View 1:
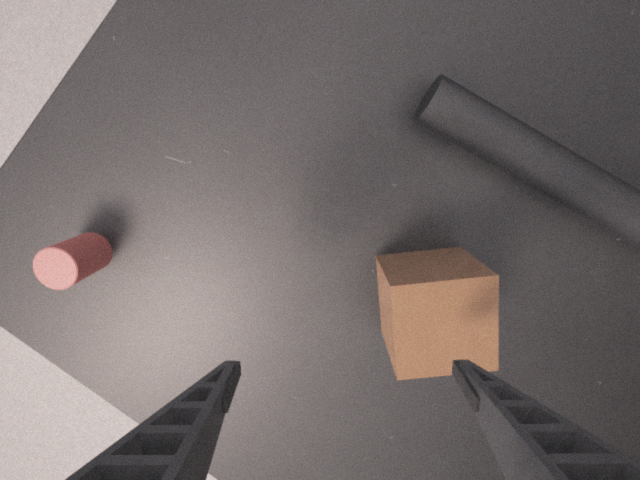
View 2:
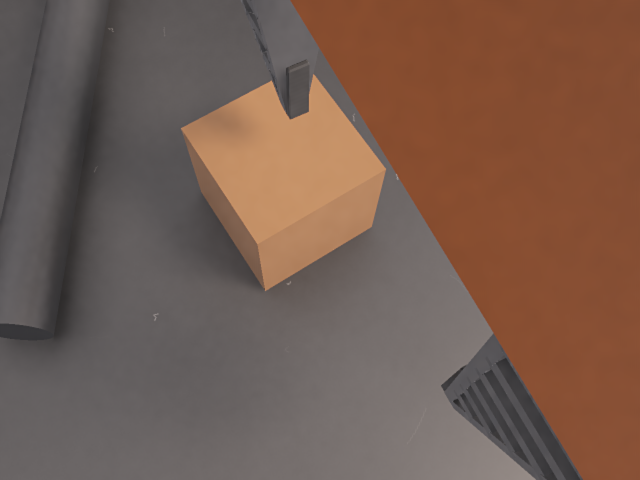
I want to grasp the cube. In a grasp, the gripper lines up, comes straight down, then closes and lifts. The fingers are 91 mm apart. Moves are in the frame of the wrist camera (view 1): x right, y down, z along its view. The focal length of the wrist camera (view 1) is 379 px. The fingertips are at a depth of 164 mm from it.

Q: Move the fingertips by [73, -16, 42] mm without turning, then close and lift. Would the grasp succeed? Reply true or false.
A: false
